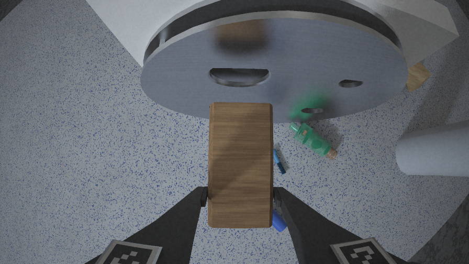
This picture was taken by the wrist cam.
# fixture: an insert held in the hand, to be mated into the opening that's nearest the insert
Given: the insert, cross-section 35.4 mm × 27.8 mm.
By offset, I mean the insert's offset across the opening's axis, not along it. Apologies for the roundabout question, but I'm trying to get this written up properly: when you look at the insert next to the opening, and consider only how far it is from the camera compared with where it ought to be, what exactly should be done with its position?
Move it farther from the camera
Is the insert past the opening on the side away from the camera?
No
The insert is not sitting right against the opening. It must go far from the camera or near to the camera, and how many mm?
Far from the camera, by 2.8 mm.
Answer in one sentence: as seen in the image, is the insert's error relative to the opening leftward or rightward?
Its error is rightward.
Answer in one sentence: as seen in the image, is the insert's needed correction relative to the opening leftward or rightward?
Its needed correction is leftward.
